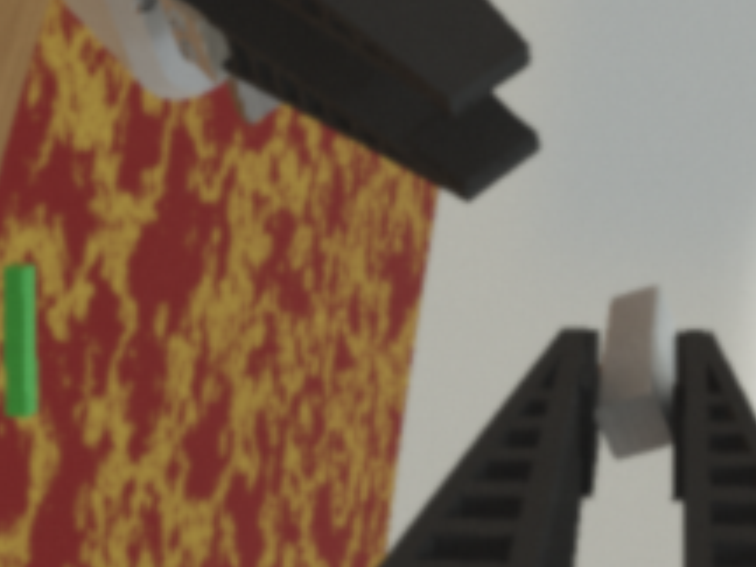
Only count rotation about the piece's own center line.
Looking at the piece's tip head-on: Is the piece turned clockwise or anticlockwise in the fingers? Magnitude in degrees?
20° clockwise
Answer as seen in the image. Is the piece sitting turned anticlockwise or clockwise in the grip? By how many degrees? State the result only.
20° anticlockwise
